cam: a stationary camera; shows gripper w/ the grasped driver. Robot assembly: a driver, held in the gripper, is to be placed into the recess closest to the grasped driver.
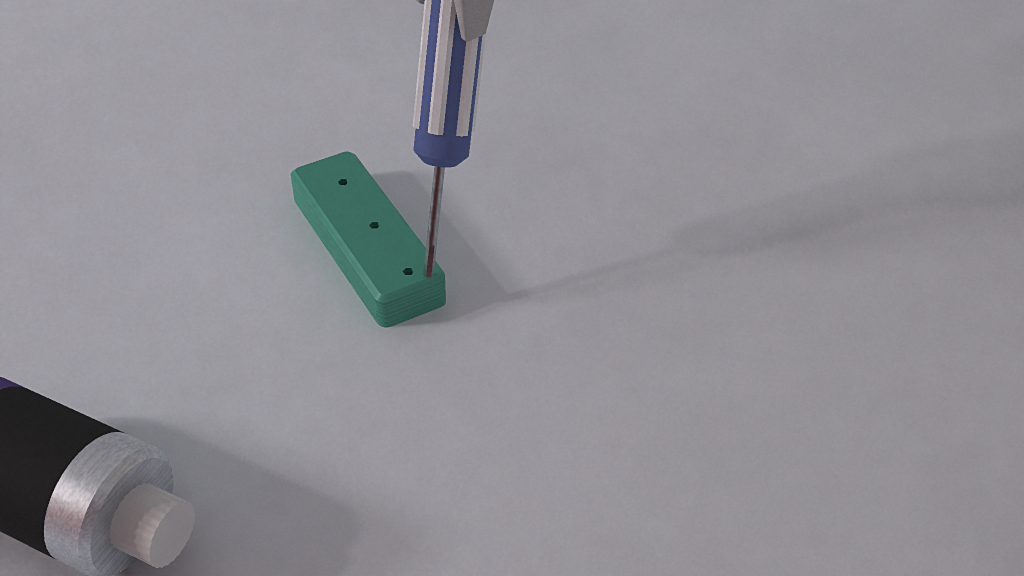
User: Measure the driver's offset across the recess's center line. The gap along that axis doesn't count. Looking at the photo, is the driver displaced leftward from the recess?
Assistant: No
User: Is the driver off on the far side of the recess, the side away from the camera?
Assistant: No
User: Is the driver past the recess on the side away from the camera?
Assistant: No
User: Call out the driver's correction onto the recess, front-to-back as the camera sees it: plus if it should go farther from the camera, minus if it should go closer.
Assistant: +3 mm
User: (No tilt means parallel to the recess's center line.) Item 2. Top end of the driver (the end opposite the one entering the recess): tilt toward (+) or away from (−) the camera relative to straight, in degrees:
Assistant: -25.0°
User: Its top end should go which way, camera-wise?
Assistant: Toward the camera.
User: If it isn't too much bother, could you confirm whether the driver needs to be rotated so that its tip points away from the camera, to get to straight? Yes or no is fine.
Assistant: Yes
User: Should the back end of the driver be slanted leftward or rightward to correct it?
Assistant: It should be slanted leftward.
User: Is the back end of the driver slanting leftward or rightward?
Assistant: It slants rightward.
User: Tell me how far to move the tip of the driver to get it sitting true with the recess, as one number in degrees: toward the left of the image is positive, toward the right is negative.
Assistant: -9.2°
